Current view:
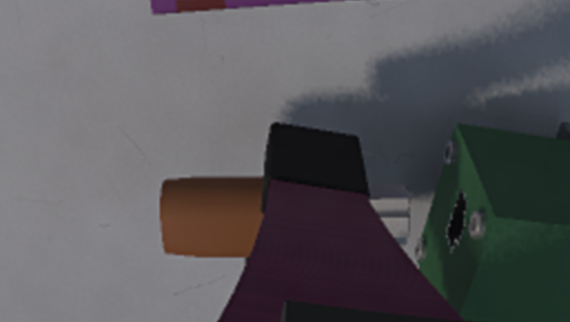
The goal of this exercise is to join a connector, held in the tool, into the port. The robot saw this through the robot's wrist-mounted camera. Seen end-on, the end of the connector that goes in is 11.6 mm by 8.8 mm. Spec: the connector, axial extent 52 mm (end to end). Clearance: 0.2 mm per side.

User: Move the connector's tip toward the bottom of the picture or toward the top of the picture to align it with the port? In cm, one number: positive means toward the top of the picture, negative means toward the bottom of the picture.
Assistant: 0.0

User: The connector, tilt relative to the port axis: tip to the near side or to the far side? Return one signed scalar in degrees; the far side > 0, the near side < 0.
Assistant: -5

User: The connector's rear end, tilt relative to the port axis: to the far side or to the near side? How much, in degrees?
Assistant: far side, 5 deg

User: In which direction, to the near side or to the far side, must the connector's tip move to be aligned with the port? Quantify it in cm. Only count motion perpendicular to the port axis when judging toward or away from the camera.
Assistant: far side, 0.1 cm

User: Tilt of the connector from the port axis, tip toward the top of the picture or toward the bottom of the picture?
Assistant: up

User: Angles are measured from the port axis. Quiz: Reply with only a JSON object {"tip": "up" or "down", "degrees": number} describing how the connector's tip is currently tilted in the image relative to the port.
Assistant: {"tip": "up", "degrees": 10}

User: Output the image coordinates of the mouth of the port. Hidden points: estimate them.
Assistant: [456, 219]

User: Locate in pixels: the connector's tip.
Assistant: [406, 214]

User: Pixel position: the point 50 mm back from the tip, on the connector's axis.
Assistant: [175, 216]

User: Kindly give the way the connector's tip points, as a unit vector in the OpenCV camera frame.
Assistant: [1.00, -0.01, 0.02]

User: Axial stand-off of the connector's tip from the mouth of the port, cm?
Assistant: 1.2 cm

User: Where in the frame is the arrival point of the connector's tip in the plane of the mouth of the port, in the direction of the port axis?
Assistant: [457, 221]
